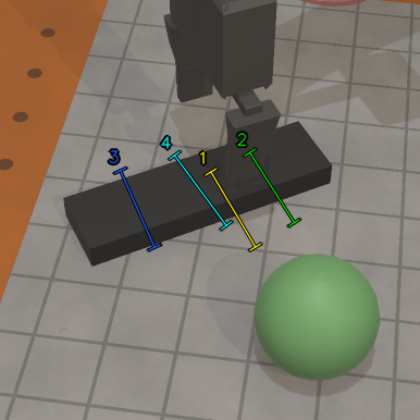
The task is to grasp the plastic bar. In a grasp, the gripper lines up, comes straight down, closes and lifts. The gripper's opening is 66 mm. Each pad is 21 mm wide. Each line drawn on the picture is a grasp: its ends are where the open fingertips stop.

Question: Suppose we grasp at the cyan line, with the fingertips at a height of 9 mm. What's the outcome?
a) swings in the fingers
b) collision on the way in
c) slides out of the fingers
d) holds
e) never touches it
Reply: d
